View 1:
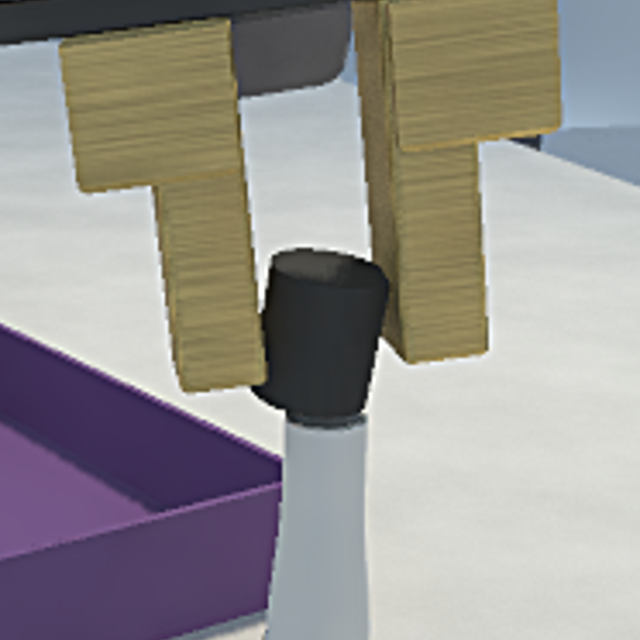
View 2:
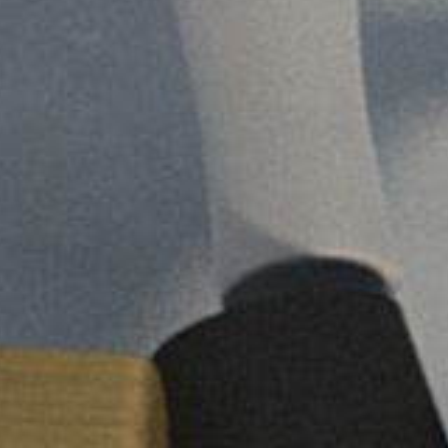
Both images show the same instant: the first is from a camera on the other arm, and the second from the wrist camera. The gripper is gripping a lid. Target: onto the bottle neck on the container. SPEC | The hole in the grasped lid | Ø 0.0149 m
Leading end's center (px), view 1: (307, 395)
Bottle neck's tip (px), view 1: (326, 416)
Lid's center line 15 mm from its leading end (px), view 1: (324, 305)
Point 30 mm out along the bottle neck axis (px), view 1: (333, 228)
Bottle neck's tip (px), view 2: (311, 297)
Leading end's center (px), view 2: (275, 341)
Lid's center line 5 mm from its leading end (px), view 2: (293, 402)
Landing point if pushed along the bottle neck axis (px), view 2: (269, 300)
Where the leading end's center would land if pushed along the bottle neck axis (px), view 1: (306, 415)
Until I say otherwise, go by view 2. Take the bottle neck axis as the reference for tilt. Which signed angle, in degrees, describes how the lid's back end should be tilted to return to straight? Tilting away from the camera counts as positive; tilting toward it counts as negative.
-5°
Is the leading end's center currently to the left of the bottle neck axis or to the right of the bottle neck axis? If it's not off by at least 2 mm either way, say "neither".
Left
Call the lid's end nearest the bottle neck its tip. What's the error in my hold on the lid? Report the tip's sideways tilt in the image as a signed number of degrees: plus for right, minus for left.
-7°
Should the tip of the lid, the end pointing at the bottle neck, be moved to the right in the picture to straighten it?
Yes
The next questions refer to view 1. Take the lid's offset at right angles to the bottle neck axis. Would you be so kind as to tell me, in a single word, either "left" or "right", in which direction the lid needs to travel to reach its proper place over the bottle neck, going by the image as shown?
right
